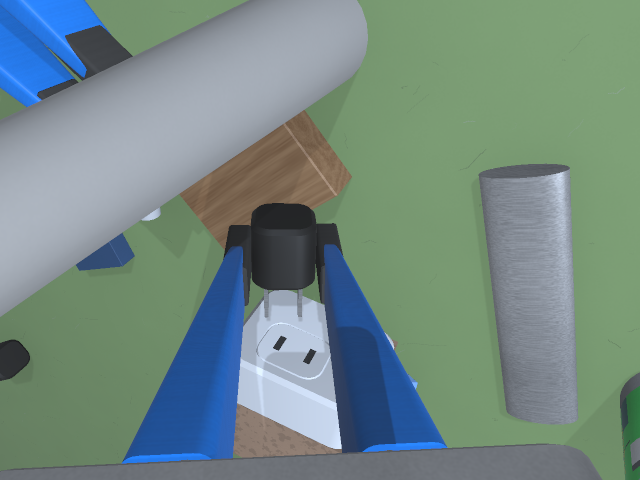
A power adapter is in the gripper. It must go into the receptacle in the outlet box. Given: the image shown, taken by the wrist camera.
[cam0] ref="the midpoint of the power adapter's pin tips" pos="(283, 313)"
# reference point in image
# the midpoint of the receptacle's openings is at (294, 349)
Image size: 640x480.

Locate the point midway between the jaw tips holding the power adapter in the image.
(283, 241)
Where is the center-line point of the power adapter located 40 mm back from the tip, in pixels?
(283, 218)
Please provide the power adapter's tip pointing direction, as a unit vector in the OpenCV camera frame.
[-0.04, 0.90, 0.44]
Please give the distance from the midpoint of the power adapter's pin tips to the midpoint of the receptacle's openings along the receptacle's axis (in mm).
9.1 mm
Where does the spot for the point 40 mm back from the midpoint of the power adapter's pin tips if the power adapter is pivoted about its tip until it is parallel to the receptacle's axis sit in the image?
(299, 231)
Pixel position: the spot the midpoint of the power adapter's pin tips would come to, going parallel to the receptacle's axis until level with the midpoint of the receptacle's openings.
(279, 329)
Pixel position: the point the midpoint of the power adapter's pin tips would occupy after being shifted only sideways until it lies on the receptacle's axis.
(298, 333)
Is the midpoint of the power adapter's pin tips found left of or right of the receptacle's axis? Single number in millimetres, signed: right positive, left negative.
-7.3
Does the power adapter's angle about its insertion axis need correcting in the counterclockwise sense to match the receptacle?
No.
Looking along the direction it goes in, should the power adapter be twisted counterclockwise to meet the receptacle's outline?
No.
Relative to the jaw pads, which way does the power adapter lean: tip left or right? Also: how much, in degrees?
left, 1.4°
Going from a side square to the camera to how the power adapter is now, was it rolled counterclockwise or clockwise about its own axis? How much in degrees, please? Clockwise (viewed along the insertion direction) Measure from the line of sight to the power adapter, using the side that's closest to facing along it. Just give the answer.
counterclockwise, 0.7°
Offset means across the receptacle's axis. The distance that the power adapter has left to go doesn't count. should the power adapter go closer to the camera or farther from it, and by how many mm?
closer to the camera, 8.9 mm
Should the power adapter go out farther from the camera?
No
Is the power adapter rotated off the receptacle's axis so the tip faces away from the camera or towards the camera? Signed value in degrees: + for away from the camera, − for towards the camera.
-10.6
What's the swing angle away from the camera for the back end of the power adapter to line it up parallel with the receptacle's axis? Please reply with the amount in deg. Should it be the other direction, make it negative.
-10.6
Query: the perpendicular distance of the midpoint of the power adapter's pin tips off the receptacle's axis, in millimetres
11.5 mm
